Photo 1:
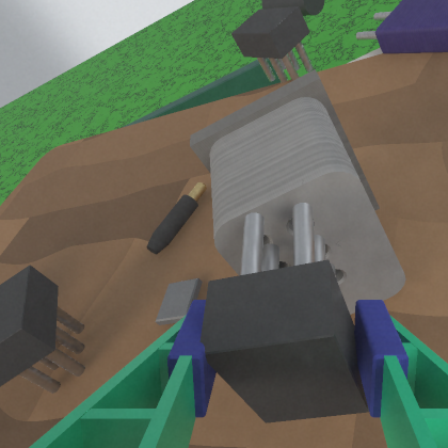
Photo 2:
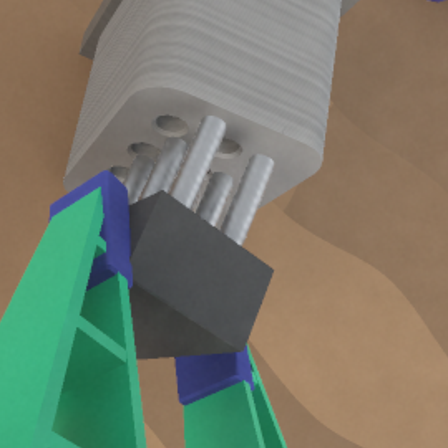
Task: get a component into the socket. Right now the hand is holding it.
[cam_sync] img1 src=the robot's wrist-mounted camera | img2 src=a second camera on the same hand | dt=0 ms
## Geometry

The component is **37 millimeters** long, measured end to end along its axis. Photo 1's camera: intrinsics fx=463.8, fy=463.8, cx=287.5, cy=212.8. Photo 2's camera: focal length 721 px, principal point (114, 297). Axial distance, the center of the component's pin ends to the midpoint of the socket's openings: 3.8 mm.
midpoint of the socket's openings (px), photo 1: (298, 262)
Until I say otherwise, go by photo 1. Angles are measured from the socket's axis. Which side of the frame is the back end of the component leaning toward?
Left
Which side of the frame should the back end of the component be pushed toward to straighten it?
Right
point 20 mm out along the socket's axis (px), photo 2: (153, 248)
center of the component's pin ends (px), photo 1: (292, 245)
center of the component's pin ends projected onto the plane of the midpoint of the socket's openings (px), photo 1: (290, 235)
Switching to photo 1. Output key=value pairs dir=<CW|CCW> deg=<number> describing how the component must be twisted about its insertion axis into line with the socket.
dir=CCW deg=8
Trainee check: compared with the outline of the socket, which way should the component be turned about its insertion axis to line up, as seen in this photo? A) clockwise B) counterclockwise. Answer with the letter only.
B
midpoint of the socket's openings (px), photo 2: (170, 162)
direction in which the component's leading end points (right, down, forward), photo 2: [0.39, -0.86, 0.33]
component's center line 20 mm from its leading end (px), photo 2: (162, 247)
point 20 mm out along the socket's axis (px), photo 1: (313, 320)
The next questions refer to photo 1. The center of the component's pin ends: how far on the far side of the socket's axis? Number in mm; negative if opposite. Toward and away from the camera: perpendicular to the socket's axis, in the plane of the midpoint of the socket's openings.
-11
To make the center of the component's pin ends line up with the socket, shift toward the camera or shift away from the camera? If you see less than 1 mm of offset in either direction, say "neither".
away
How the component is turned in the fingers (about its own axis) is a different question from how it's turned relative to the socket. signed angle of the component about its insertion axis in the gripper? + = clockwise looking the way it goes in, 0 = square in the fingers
-17°
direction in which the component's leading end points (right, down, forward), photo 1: [0.00, -0.73, 0.68]
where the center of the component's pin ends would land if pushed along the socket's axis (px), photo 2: (203, 145)
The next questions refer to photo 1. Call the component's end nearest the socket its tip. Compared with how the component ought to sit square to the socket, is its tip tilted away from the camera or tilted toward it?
Toward it
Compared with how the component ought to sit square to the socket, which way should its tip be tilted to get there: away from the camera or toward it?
Away from the camera
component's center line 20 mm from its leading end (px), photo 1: (293, 313)
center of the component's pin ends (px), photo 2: (200, 162)
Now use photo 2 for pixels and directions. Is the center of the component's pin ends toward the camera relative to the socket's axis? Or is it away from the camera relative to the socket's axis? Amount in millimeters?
toward, 9 mm
